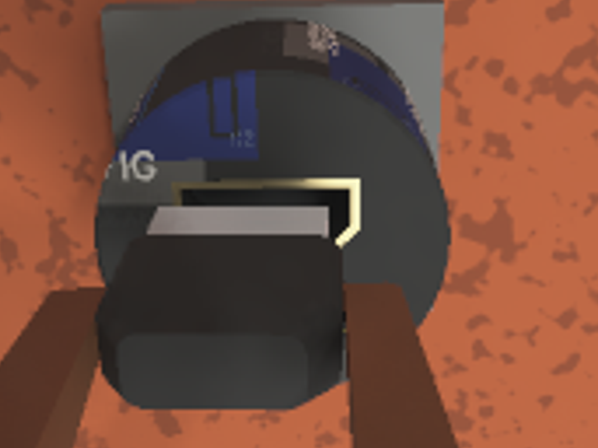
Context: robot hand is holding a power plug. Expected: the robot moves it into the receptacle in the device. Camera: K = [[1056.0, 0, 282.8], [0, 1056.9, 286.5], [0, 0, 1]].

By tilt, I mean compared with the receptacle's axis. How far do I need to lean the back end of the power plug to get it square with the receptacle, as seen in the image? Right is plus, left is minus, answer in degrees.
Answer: 3°

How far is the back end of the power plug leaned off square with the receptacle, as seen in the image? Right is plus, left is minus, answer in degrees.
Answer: -3°

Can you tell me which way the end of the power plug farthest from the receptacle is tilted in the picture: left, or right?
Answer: Left

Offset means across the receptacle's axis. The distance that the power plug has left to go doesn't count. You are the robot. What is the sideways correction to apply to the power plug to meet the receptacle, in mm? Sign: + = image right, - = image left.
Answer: +2.9 mm

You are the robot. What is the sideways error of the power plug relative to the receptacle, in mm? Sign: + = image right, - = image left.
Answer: -2.9 mm

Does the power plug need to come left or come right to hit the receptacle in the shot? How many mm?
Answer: Right, 2.9 mm
